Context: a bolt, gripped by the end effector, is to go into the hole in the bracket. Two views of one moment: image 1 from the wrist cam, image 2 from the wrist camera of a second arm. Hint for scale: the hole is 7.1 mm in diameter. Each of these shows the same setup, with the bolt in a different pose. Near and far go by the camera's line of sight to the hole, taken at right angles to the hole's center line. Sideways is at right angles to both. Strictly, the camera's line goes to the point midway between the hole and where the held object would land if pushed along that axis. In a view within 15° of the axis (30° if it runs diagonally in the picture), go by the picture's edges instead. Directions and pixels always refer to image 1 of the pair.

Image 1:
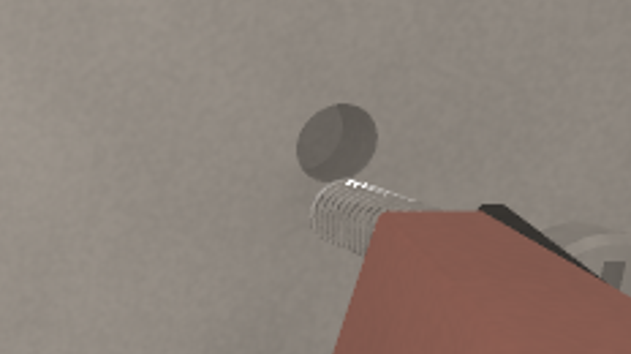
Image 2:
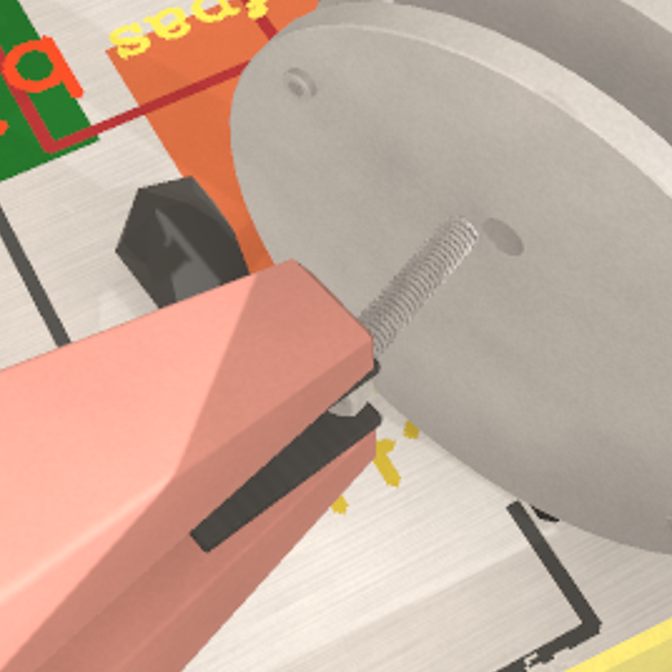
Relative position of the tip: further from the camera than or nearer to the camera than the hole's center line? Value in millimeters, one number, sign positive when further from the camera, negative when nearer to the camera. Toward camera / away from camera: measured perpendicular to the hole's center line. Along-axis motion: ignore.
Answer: 2
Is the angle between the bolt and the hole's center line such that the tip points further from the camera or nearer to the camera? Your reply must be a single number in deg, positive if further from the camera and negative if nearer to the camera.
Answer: 0.0
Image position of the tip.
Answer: [341, 210]
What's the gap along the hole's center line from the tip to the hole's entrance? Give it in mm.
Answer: 2 mm

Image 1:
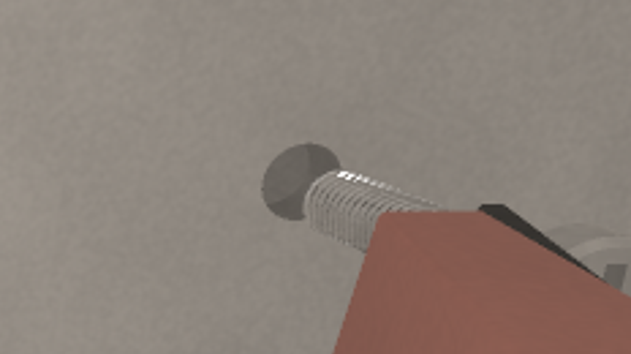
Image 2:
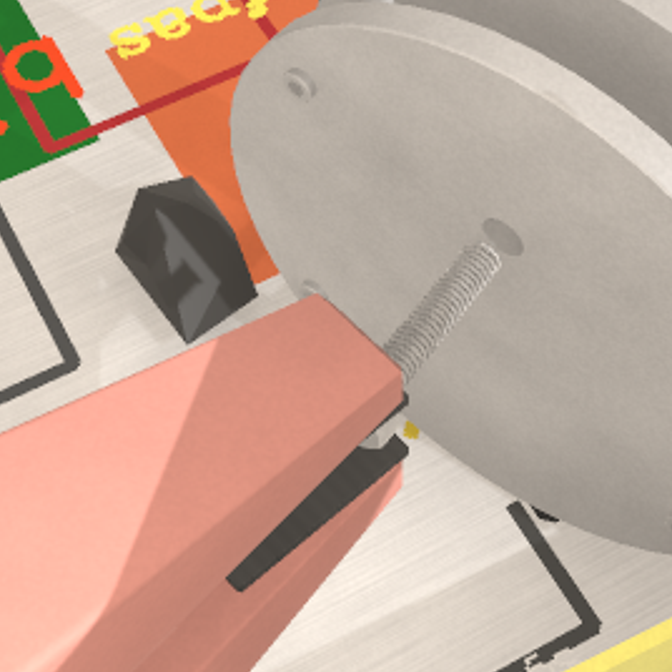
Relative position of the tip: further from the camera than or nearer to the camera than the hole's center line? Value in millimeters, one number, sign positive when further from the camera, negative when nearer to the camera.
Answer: 2
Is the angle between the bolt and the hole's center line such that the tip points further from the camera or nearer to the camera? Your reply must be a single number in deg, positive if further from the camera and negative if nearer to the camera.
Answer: -1.0
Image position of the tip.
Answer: [334, 201]
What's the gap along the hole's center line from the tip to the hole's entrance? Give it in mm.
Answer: 3 mm

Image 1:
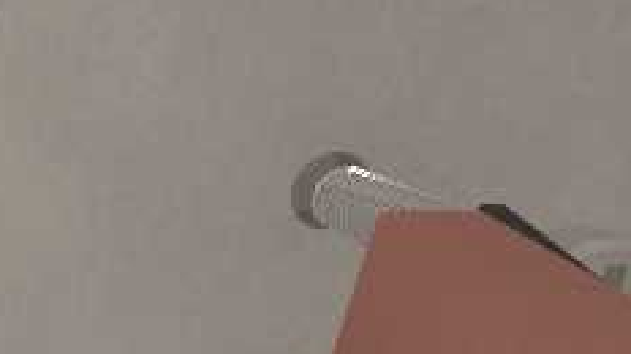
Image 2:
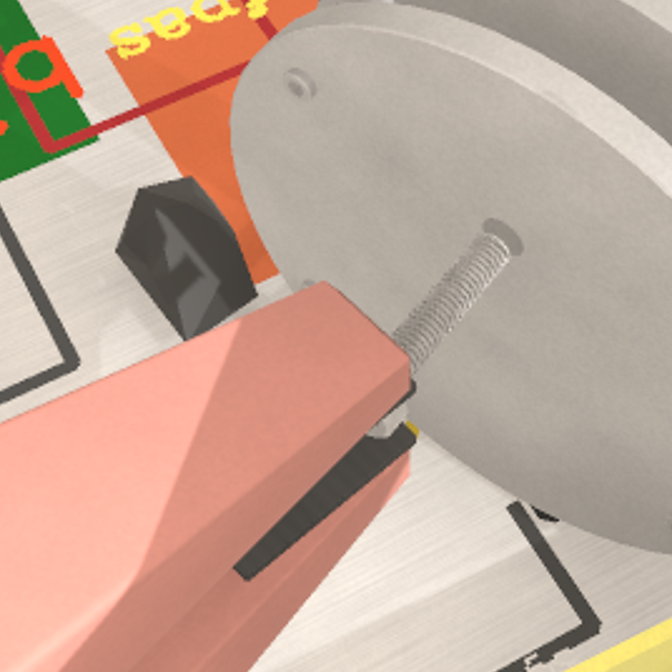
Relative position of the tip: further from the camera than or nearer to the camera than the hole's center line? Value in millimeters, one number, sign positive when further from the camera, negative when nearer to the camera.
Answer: 0
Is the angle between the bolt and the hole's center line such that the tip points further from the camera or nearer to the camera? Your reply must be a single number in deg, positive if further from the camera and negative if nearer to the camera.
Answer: 0.0
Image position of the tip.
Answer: [344, 197]
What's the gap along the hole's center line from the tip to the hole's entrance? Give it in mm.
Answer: 2 mm

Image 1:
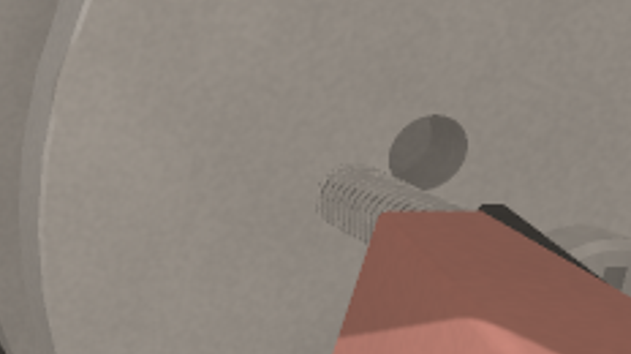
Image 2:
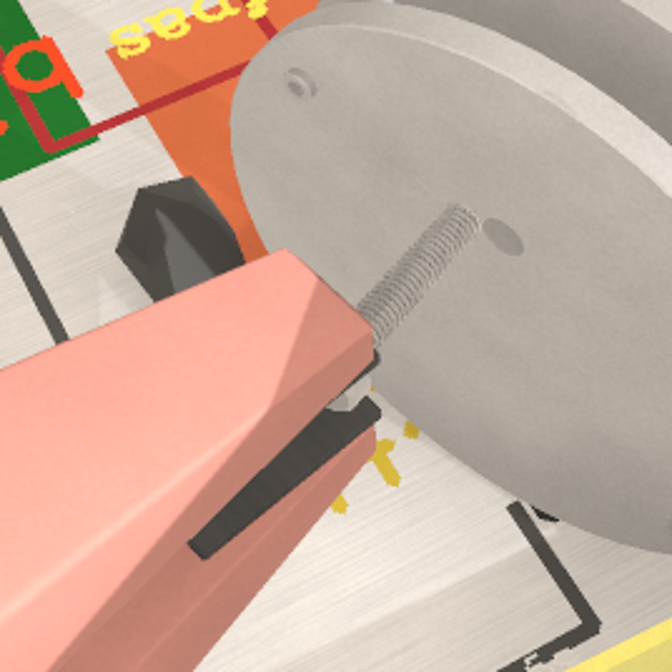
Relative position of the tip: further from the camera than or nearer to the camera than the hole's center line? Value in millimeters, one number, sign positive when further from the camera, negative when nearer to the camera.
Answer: -9
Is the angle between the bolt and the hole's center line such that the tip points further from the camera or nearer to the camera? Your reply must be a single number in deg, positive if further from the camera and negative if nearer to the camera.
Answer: 0.1
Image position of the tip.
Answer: [347, 194]
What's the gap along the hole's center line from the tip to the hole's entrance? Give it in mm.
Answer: 7 mm

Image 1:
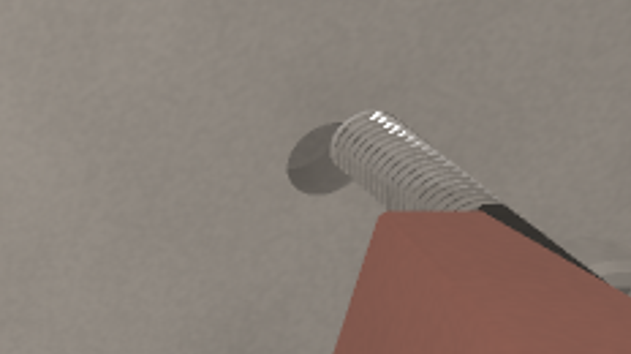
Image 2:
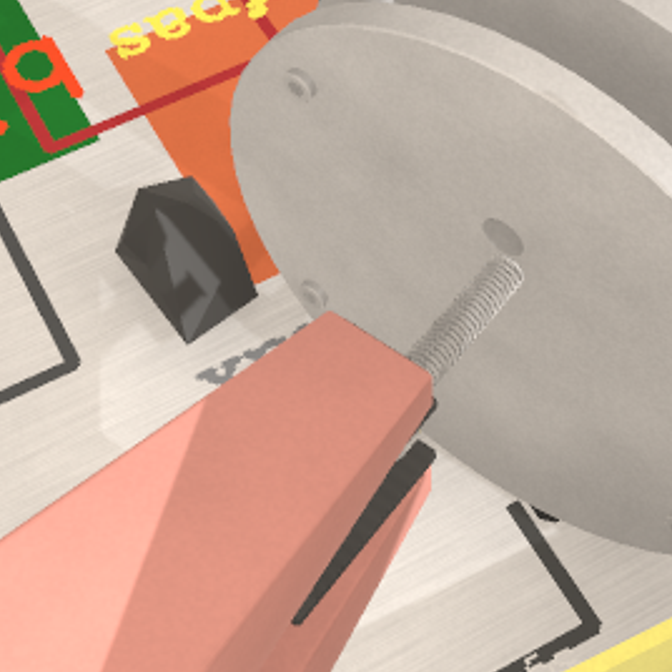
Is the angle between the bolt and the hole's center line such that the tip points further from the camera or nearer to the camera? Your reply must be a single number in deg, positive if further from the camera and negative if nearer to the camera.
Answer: 0.1
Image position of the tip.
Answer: [363, 139]
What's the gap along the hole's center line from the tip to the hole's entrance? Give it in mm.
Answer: 4 mm
